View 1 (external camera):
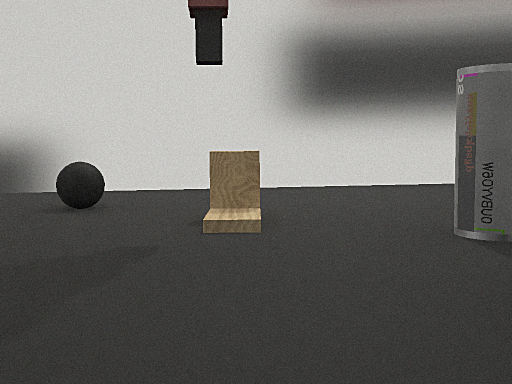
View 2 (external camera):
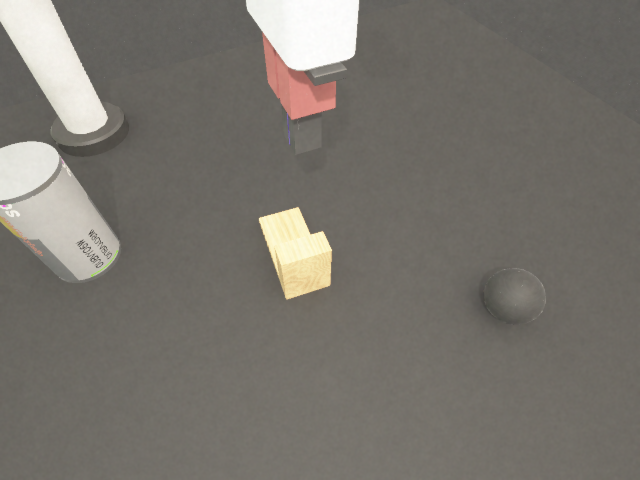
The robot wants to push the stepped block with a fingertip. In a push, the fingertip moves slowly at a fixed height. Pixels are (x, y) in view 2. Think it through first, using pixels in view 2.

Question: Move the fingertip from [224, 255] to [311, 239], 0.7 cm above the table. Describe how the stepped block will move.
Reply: Center of mass: [298, 257]
Looking along the push, its line passes 2.8 cm left of the center of mass.
Pushing on the left turns it clockwise.
Answer: It slides, and turns clockwise by about 60° (seen from above).
